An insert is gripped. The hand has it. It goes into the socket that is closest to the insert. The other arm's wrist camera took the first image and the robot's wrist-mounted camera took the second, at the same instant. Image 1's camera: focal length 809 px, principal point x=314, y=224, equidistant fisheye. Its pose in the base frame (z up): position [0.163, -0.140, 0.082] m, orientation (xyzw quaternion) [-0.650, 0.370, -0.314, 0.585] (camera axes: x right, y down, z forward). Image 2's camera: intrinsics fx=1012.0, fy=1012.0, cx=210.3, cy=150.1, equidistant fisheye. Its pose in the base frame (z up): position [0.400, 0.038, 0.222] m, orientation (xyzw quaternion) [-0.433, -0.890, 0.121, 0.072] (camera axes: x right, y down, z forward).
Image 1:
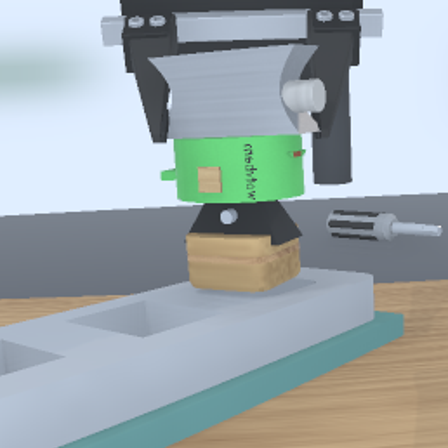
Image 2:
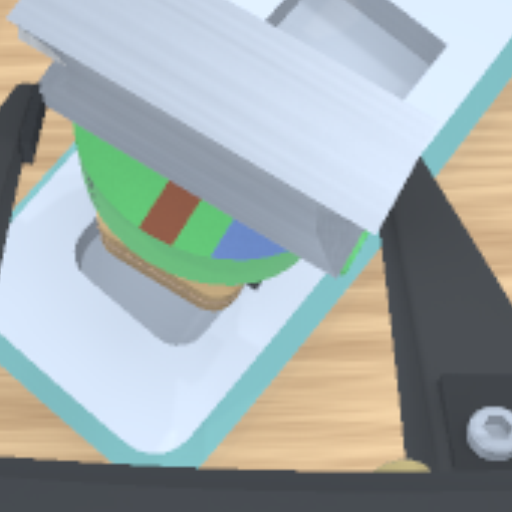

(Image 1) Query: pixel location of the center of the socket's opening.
x=259, y=284
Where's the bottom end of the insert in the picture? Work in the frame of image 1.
x=246, y=280
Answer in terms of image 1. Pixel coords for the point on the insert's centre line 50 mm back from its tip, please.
x=235, y=123
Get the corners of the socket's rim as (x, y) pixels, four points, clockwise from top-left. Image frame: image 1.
x=194, y=288, x=251, y=273, x=323, y=281, x=268, y=298
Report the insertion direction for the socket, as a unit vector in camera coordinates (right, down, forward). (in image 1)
[0.02, 0.99, 0.12]
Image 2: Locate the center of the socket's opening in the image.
x=172, y=247
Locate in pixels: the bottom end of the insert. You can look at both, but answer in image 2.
x=195, y=219
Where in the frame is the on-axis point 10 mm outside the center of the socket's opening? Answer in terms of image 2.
x=172, y=237
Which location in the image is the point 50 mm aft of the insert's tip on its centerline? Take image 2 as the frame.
x=210, y=130
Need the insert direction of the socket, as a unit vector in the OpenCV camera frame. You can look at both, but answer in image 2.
[-0.02, 0.28, 0.96]
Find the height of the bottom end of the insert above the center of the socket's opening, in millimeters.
2.8 mm
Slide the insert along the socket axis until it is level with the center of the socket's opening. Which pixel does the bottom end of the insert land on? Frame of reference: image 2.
x=195, y=222
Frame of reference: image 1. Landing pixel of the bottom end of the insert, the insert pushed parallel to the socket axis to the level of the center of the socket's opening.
x=246, y=288
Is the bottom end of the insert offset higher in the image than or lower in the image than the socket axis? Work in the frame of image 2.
Higher
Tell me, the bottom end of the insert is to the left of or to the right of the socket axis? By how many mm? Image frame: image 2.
Right, 4.3 mm
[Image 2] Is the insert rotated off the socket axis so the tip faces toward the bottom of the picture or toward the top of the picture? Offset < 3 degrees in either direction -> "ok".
ok
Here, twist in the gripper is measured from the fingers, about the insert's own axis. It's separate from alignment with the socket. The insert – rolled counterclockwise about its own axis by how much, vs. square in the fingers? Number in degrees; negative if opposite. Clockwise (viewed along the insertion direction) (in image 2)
-29
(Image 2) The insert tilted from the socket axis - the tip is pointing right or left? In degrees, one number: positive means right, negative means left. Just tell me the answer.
-2
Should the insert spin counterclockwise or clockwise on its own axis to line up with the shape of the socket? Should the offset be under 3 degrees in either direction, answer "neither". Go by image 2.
Clockwise
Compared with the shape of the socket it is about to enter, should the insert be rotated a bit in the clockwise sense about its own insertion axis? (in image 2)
Yes
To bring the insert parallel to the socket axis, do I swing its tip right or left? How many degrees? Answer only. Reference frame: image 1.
Left, 2 degrees
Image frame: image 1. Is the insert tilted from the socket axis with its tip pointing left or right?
Right
